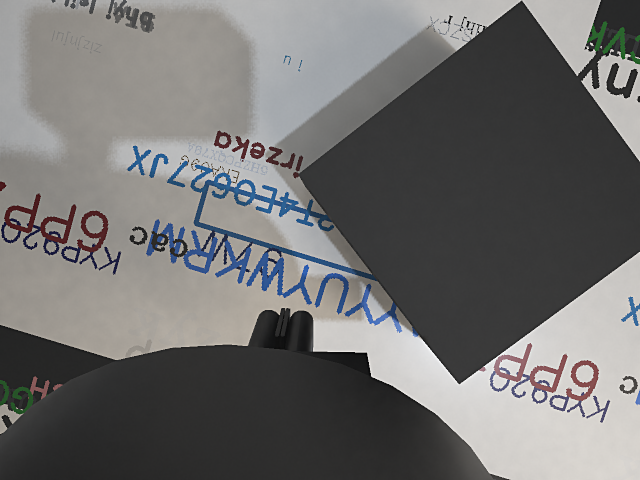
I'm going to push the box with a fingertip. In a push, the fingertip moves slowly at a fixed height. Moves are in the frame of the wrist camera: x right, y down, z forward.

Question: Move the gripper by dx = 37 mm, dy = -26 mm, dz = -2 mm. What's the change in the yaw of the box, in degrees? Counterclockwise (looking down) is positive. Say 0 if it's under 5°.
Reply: 0

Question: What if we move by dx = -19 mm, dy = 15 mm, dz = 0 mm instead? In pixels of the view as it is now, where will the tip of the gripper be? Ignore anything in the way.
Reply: [217, 400]

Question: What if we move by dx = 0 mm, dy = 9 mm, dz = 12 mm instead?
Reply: [289, 364]

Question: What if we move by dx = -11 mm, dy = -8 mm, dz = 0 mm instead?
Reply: [247, 315]

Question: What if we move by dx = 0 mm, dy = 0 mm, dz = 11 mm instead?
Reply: [289, 335]
